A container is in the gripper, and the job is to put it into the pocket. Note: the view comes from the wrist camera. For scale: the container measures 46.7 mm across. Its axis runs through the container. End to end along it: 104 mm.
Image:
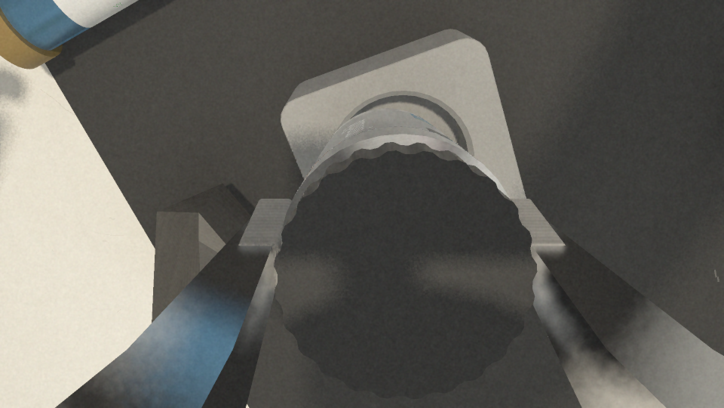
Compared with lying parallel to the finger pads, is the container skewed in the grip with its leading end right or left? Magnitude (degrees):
Right, 1°

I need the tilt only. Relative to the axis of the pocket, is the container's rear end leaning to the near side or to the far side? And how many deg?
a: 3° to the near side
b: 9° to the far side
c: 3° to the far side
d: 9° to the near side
d

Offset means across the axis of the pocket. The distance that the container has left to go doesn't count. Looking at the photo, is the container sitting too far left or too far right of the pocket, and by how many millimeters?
Too far left, 6 mm

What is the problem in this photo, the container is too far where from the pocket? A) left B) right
A

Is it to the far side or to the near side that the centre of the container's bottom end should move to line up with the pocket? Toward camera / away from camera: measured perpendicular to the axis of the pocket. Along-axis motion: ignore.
Far side
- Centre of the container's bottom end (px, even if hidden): (386, 175)
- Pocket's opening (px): (401, 163)
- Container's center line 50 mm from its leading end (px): (392, 207)
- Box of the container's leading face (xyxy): [325, 113, 446, 233]
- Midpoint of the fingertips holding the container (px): (394, 218)
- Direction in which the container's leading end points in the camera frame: [0.01, -0.22, 0.98]
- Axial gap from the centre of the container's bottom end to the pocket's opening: 2.1 cm
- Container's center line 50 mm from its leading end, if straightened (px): (393, 236)
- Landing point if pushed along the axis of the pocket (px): (384, 157)
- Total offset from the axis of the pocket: 0.7 cm
